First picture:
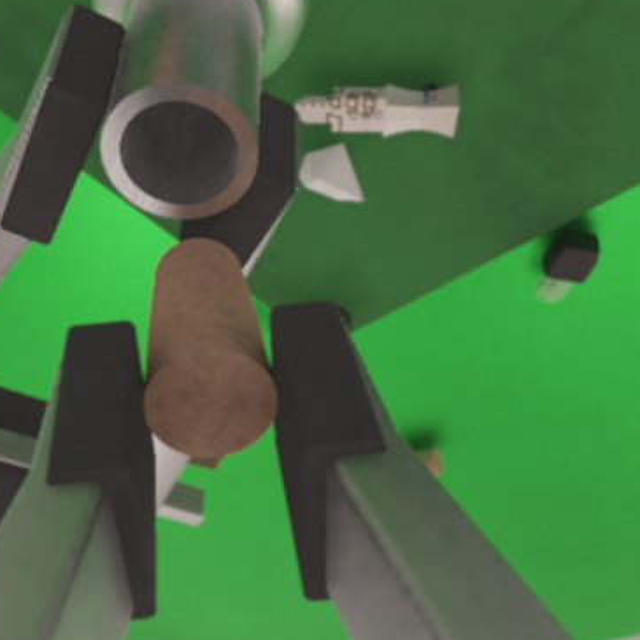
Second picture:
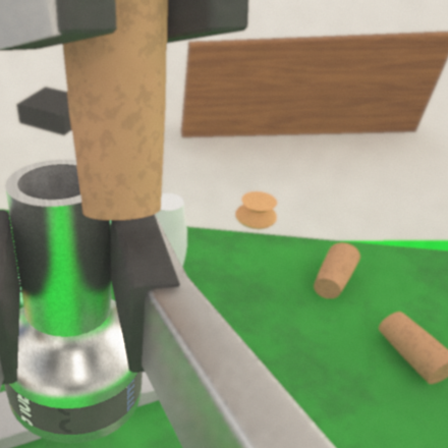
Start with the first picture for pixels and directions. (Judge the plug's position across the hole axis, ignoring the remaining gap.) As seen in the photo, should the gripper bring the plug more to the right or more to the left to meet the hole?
It should bring it more to the left.
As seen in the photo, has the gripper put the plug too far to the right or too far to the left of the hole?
It has put it too far to the right.
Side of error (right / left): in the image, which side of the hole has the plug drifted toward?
Right
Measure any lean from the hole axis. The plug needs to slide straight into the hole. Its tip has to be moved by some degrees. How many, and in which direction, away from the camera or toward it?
15 degrees, toward the camera.
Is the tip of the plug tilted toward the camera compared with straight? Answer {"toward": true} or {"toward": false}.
{"toward": false}
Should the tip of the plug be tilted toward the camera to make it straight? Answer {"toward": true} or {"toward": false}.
{"toward": true}
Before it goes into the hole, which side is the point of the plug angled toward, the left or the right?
It's angled toward the left.
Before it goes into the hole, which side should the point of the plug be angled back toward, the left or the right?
It should be angled back toward the right.
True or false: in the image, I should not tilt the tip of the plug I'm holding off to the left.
True
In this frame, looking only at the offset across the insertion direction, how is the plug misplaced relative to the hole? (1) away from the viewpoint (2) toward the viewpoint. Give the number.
1
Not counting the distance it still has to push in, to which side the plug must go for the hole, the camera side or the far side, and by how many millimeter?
To the camera side, 23 mm.
